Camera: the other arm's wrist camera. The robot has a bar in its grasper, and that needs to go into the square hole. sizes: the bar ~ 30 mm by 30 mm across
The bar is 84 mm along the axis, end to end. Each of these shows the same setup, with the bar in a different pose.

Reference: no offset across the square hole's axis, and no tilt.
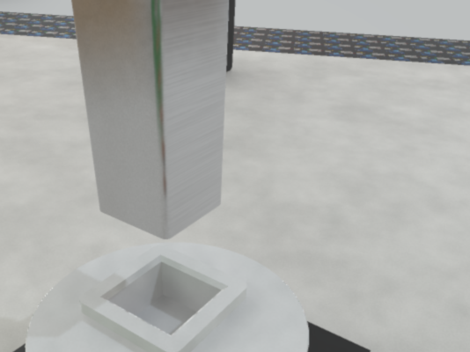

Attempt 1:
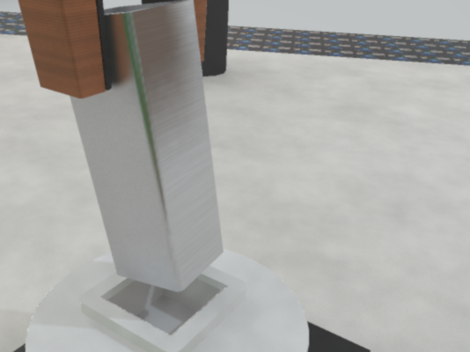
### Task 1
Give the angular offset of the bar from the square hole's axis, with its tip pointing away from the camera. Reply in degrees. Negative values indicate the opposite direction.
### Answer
-5

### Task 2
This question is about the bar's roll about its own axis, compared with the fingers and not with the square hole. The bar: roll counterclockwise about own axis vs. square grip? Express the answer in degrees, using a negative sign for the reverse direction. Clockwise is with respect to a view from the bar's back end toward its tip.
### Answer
4

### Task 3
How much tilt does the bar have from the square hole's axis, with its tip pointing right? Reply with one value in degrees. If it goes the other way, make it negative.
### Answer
7
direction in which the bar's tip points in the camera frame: [0.11, 0.84, 0.53]

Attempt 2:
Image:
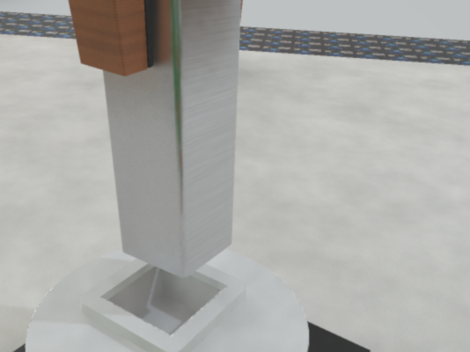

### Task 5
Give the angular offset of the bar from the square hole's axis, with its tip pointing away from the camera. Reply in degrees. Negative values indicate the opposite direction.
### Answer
-3

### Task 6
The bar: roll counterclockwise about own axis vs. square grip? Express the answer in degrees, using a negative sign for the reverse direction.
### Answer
0

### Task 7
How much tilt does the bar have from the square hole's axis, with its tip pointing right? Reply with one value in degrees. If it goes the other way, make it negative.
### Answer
1
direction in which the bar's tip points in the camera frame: [-0.02, 0.84, 0.55]

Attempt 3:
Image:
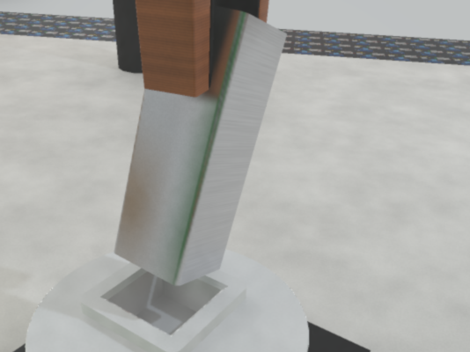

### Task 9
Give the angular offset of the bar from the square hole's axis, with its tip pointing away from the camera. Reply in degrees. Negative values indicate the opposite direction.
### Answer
-12

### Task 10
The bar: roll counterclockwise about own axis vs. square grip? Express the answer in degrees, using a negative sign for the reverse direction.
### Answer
-12

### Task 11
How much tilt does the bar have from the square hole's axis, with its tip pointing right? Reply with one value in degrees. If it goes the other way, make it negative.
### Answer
-14
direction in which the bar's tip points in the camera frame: [-0.25, 0.89, 0.37]

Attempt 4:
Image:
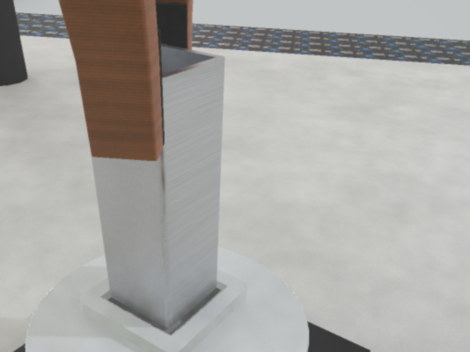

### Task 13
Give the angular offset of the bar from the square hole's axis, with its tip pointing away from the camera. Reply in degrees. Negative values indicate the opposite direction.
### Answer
0

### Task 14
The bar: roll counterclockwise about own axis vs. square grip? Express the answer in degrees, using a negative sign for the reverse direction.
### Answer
-29

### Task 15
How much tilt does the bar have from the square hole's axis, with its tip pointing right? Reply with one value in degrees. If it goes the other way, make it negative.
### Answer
0
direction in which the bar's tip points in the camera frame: [-0.03, 0.80, 0.60]

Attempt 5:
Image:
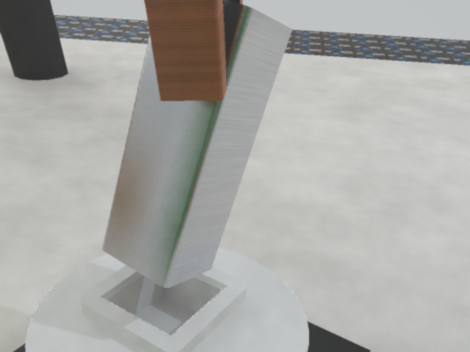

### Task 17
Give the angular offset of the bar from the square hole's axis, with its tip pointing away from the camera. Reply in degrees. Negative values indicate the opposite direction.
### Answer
-9

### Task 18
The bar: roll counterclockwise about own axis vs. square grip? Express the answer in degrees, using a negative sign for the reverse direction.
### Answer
-30

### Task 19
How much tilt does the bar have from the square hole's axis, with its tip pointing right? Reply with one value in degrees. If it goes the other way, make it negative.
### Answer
-17
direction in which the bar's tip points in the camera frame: [-0.30, 0.86, 0.41]

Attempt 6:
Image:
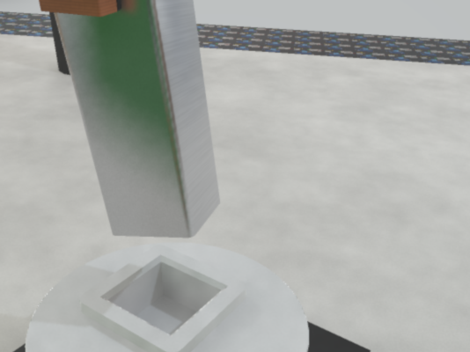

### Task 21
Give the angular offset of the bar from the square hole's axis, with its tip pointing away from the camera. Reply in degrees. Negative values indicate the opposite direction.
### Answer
-8

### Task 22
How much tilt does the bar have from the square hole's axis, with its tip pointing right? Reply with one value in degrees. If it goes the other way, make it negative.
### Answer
8
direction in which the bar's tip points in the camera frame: [0.13, 0.86, 0.49]

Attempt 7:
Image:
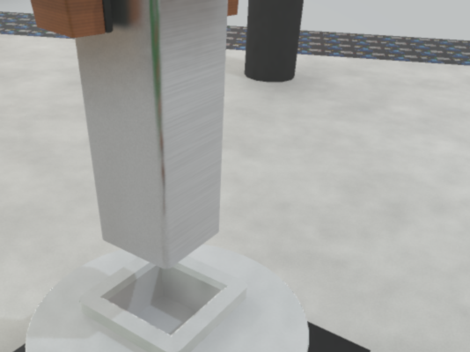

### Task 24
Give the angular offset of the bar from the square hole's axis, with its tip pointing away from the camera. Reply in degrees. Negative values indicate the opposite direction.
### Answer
0

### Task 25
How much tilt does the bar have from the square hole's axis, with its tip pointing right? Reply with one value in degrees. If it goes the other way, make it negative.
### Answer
0
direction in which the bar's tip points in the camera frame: [-0.03, 0.80, 0.60]
